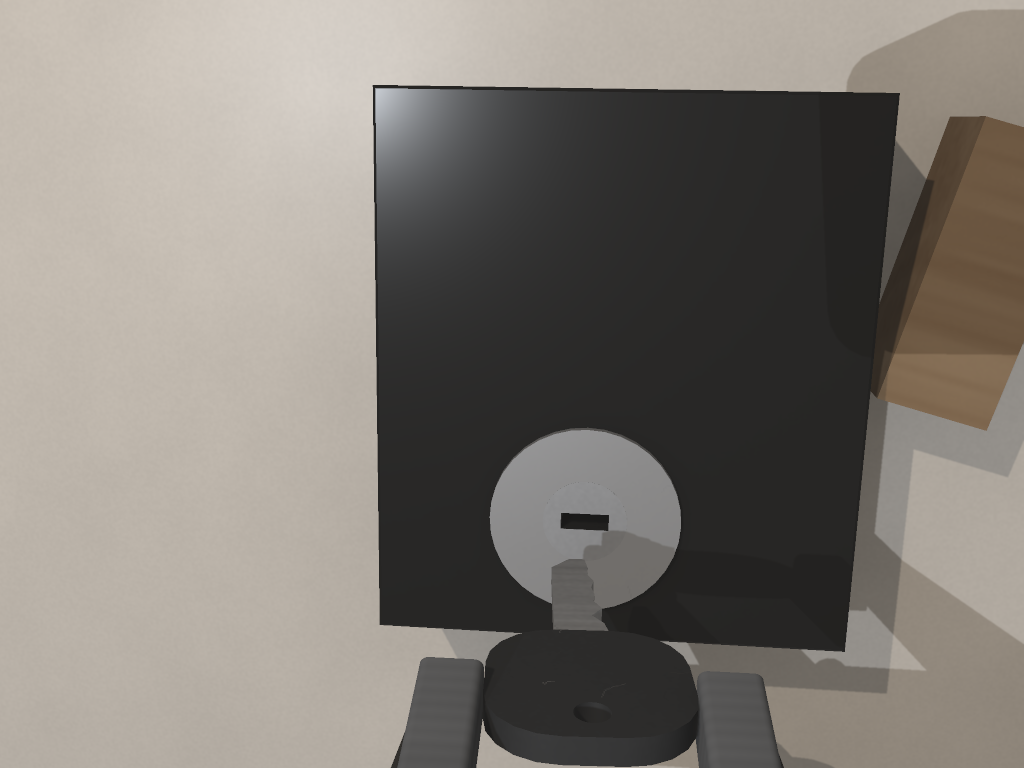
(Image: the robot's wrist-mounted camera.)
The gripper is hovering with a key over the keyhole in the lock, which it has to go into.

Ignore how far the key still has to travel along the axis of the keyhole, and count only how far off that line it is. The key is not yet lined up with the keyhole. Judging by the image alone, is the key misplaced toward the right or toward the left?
Toward the left
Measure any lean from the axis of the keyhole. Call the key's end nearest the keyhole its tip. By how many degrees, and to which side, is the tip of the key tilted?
4.2° to the left
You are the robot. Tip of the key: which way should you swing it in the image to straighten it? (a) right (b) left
a
